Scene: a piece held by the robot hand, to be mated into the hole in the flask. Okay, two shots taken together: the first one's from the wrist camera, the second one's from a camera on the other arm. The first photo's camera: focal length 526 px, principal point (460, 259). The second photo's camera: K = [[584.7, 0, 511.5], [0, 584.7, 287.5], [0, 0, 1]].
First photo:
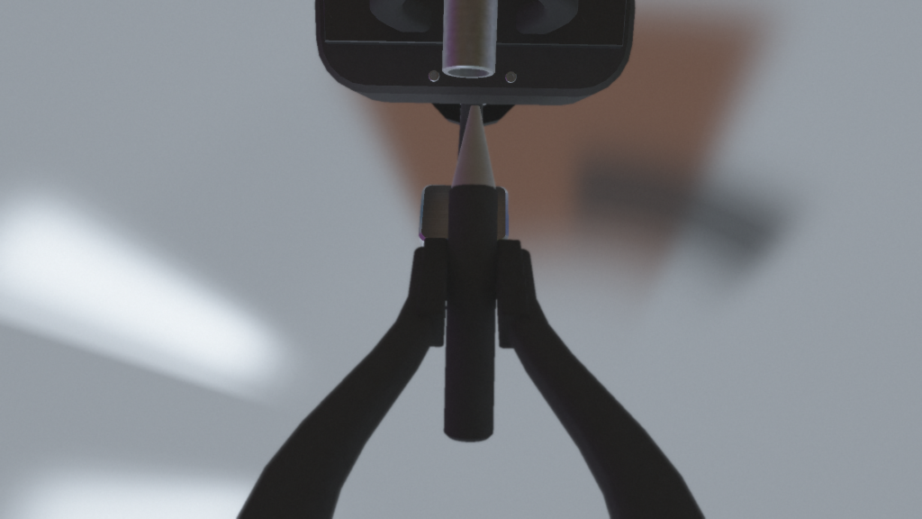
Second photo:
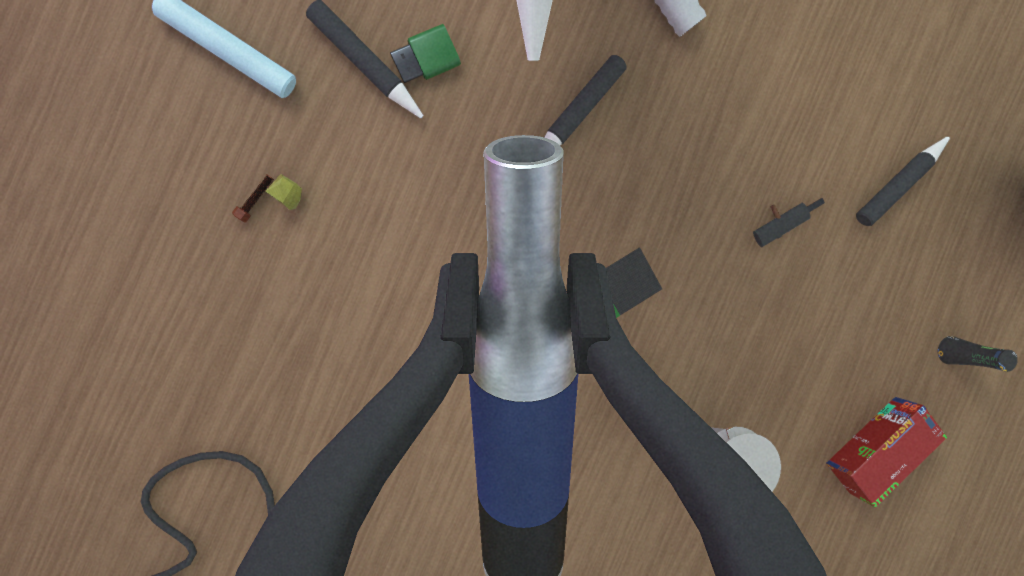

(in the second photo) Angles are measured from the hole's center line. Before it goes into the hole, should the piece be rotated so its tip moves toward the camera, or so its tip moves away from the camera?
It should be rotated so its tip moves away from the camera.
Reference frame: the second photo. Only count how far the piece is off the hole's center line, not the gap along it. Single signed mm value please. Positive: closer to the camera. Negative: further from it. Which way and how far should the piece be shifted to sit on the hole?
16.7
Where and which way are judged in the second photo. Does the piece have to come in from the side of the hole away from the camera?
Yes
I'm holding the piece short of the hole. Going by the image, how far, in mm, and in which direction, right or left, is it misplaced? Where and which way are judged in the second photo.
1.7 mm, right
